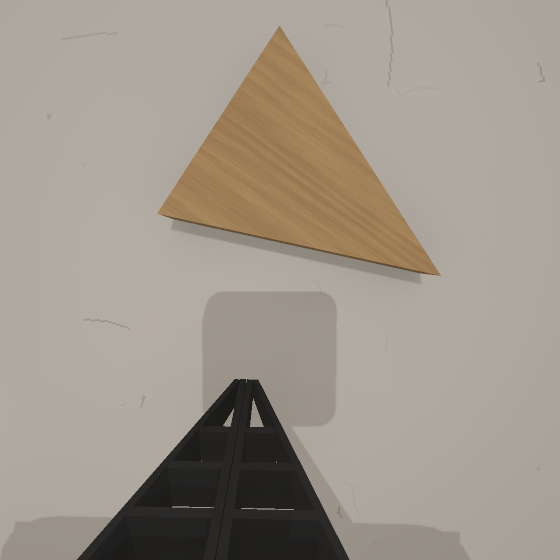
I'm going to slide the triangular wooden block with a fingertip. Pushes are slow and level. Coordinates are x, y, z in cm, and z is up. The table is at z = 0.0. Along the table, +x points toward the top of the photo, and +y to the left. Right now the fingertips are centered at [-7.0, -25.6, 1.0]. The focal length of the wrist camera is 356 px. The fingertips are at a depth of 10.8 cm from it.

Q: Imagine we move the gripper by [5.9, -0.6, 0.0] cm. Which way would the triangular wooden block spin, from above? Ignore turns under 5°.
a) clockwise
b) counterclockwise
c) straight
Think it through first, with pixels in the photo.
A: The push goes from [246, 388] to [264, 190].
In the photo, it goes mostly up.
The center of mass is at [292, 179].
The push's line passes left of the center of mass.
Pushing up, left of the center of mass, turns it clockwise.
Answer: a

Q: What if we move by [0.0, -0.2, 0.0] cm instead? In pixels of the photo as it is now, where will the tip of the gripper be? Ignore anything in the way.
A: [252, 388]

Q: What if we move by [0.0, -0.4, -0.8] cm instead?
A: [262, 379]
